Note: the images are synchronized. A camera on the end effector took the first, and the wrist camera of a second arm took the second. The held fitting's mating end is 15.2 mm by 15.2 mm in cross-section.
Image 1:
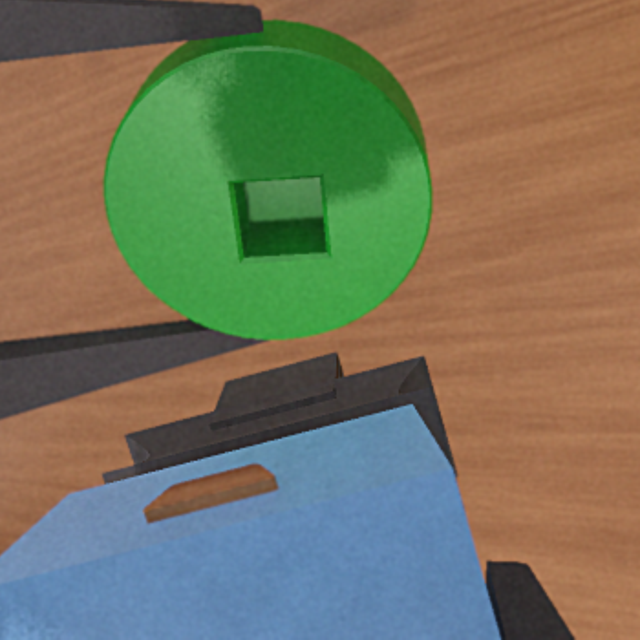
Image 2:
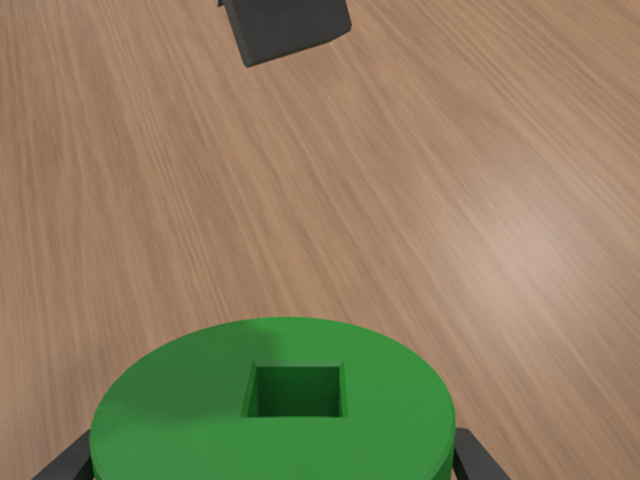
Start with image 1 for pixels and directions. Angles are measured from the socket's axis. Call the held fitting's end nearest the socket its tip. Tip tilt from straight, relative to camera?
17° away from the camera.

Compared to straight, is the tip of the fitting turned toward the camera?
No

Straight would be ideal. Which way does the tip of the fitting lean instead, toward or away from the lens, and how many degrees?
Away from the lens, 17°

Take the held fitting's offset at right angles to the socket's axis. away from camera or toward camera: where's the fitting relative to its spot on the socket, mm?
toward camera, 1 mm

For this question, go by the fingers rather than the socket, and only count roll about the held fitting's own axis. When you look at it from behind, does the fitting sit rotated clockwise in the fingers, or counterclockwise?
counterclockwise

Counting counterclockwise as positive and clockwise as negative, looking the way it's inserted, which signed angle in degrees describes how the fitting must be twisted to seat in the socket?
-12°

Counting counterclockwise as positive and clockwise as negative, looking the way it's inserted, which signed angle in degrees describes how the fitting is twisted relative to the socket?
12°

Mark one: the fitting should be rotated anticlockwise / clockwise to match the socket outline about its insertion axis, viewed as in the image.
clockwise

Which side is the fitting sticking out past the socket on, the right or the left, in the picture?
right

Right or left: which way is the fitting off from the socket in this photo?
It's off to the right.

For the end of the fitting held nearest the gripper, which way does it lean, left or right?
left

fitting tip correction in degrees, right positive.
-3

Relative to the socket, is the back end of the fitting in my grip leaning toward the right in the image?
No
